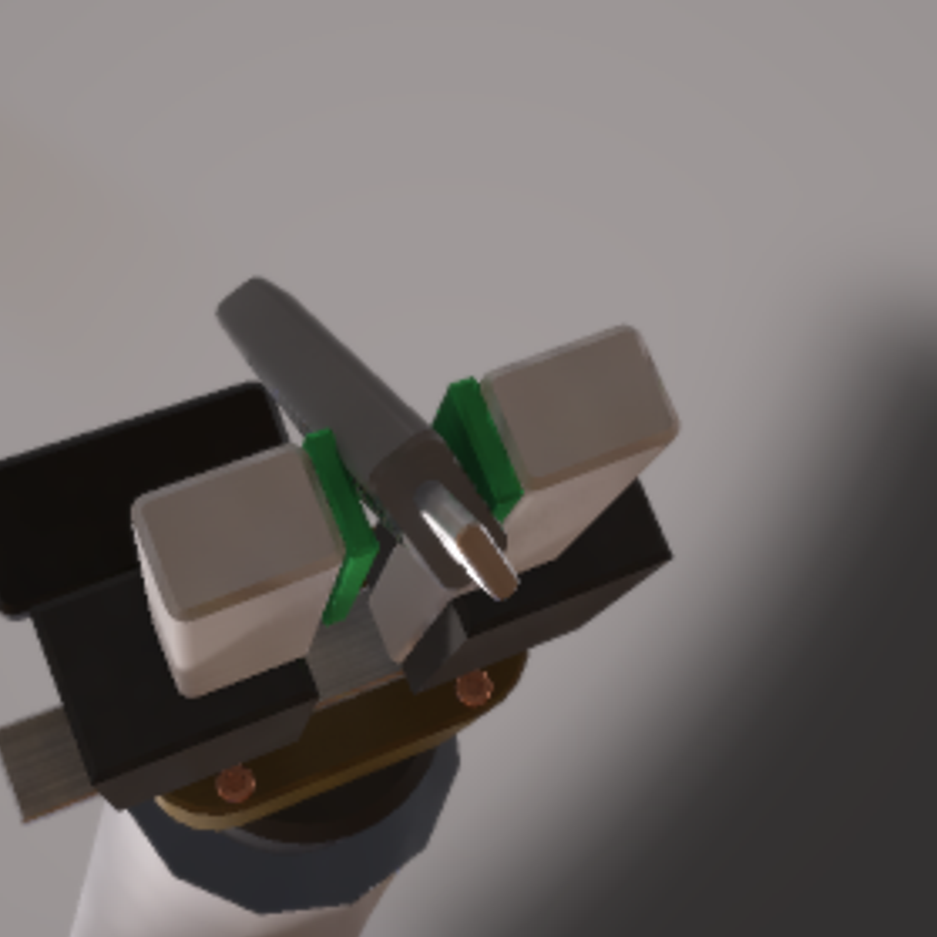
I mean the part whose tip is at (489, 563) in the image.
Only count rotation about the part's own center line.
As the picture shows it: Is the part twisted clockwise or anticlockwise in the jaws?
anticlockwise
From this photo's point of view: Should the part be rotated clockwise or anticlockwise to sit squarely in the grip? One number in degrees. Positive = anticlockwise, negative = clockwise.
-19
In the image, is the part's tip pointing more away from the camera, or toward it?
toward
